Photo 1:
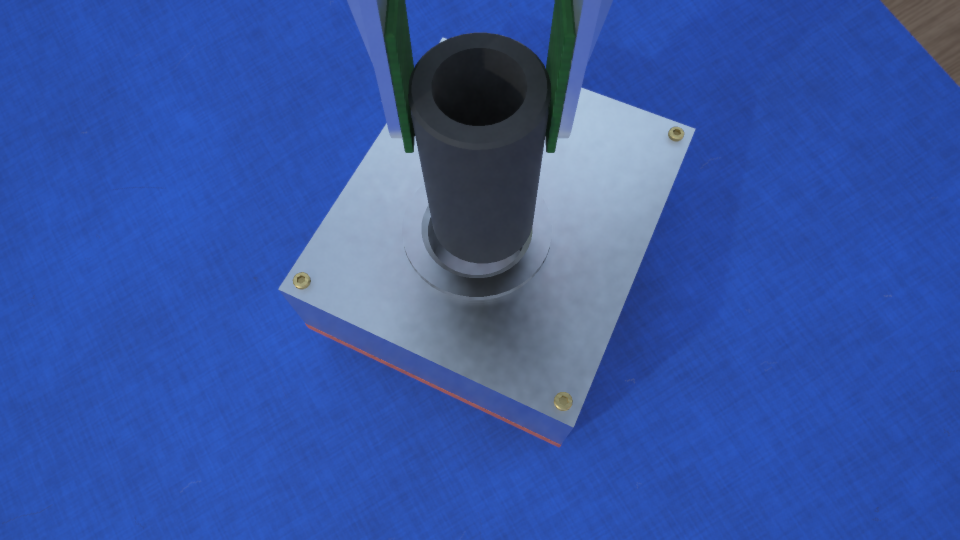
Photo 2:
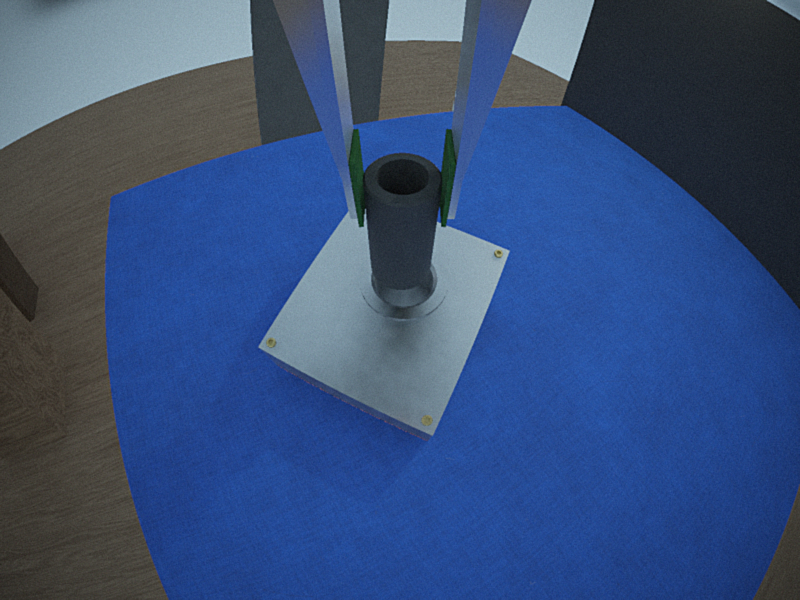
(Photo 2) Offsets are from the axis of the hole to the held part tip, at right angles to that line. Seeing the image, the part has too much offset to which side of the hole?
The left

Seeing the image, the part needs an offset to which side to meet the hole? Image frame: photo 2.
The right

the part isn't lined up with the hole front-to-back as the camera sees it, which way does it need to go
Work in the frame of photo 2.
forward, toward the camera

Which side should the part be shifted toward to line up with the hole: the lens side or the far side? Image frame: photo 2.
the lens side

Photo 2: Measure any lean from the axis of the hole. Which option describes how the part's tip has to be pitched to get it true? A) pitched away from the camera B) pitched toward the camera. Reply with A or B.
A
